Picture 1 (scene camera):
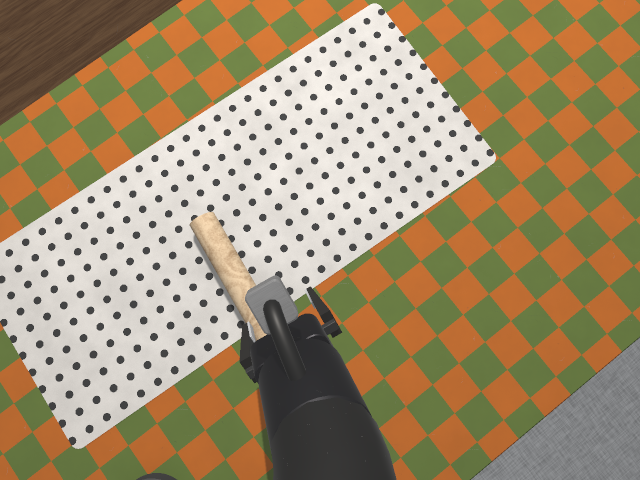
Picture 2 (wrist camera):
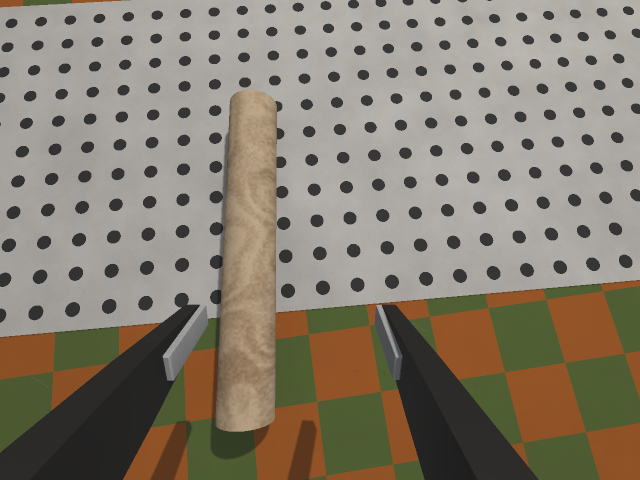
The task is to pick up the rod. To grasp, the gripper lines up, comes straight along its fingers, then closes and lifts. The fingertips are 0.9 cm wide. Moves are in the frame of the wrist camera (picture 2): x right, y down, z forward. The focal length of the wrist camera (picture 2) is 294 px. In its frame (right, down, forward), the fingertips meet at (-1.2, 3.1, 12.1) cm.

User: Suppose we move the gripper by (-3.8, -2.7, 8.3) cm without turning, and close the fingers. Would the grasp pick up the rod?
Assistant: Yes
